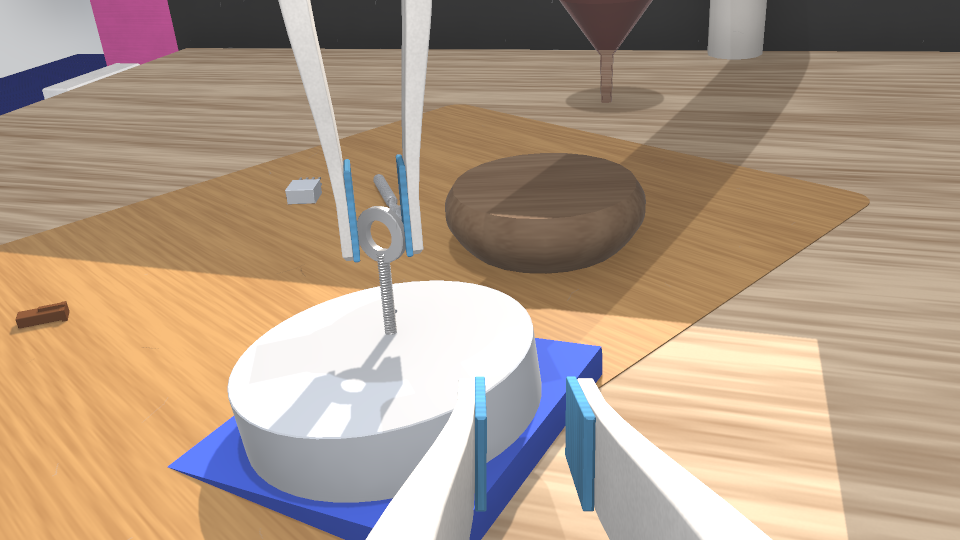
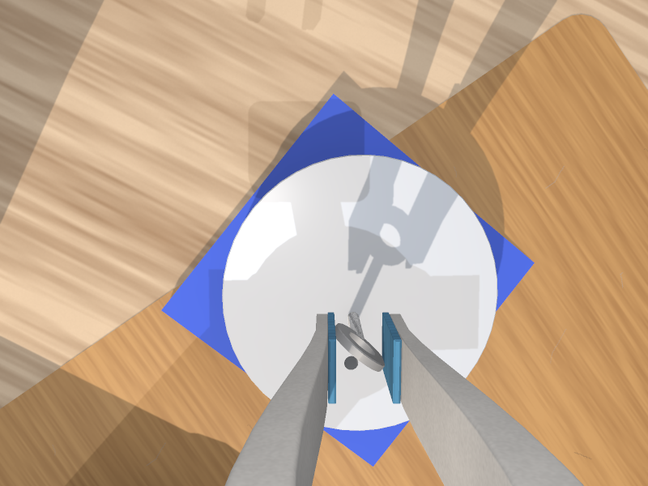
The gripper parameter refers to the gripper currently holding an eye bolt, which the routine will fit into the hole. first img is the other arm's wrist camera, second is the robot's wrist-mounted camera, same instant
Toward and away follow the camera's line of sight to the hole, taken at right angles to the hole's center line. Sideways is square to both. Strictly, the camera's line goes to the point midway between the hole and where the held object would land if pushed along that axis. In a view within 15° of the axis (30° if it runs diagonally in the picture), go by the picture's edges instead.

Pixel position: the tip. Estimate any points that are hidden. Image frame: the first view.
(391, 332)
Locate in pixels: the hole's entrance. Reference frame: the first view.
(390, 312)
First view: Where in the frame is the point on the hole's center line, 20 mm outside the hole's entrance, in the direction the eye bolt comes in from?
(378, 257)
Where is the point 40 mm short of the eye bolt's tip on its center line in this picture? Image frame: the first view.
(378, 210)
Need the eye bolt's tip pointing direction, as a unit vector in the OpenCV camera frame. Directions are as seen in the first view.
[0.06, 0.93, 0.35]
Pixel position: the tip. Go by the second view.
(353, 317)
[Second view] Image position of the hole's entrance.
(351, 363)
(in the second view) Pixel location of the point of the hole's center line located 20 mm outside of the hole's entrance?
(361, 382)
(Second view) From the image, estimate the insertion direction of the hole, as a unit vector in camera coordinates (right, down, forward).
[-0.11, -0.08, 0.99]
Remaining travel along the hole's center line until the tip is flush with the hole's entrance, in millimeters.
0 mm
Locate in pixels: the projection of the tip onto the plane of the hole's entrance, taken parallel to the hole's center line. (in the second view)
(352, 317)
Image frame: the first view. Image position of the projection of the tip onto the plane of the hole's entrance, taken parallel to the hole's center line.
(391, 333)
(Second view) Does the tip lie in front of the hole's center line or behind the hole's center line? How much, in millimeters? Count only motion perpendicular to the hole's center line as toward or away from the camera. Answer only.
In front, 13 mm
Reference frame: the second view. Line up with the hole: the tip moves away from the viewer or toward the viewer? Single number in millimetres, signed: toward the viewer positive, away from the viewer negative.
-13
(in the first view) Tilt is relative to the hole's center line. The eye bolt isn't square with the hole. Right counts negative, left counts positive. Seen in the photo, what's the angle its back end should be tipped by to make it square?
6°
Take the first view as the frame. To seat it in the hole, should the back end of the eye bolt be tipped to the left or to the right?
left
